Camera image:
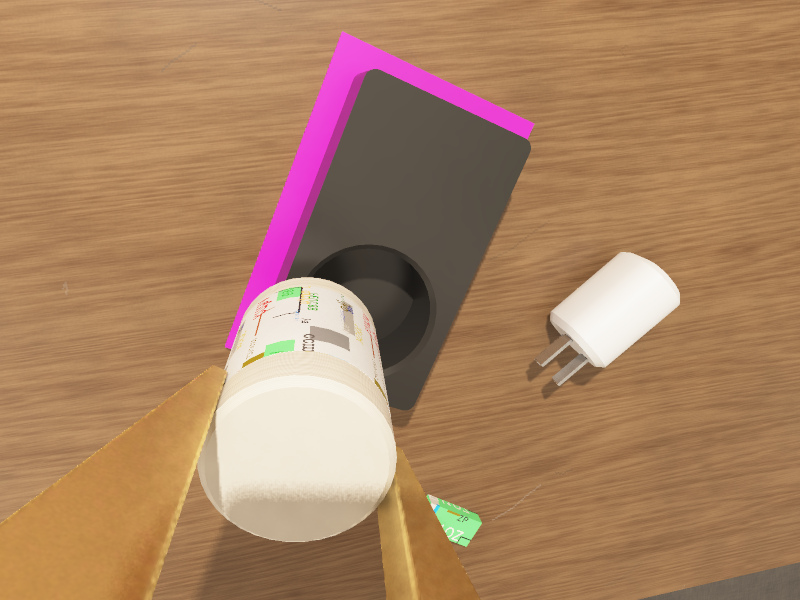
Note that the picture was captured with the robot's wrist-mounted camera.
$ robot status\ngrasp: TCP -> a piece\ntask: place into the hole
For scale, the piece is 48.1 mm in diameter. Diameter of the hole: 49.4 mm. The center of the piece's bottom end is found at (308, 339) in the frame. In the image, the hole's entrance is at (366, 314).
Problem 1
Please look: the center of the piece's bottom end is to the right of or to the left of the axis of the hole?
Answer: Left
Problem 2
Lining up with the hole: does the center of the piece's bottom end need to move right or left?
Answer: Right
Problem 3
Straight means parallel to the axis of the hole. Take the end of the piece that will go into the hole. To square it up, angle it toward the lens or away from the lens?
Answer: Away from the lens
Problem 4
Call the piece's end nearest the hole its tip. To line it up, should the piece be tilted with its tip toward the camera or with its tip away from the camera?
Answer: Tilt it 2° with its tip away from the camera.
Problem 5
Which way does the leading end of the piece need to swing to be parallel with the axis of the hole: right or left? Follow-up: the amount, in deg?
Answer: 5 degrees left
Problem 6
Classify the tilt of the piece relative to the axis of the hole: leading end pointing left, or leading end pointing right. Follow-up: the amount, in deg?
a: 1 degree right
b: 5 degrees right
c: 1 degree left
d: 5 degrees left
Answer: b
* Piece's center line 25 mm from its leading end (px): (305, 372)
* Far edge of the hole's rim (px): (381, 372)
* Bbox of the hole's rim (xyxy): [299, 250, 431, 375]
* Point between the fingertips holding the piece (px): (303, 420)
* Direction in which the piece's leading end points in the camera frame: [-0.11, -0.35, 0.93]
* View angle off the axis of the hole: 21 degrees
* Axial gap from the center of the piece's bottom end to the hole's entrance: 8.9 mm
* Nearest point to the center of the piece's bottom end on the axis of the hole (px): (370, 322)
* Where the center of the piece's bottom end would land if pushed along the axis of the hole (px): (307, 331)
